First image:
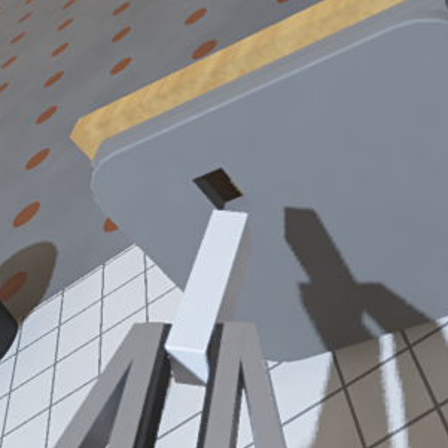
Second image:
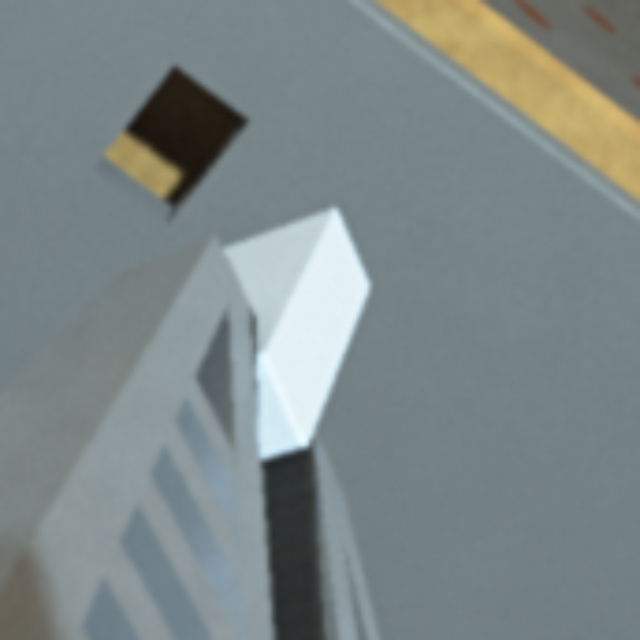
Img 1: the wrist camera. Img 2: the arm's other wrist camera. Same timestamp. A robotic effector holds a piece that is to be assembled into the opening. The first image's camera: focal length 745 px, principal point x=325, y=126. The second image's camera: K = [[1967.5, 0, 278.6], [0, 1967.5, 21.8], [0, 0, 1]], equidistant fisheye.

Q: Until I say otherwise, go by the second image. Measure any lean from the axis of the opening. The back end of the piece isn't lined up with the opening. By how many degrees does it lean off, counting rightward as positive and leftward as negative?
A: -6°
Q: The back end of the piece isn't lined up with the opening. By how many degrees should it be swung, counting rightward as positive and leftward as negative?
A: +6°
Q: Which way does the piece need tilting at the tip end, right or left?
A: Left
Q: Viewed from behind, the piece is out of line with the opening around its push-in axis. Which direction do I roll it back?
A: Counterclockwise
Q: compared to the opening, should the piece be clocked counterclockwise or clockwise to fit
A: counterclockwise
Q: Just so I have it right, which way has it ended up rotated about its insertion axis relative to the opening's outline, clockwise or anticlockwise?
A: Clockwise
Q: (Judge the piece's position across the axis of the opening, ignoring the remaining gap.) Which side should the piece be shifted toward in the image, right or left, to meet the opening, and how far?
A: Left, 11.0 mm
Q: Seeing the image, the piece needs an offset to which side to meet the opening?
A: The left
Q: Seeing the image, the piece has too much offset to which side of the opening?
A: The right
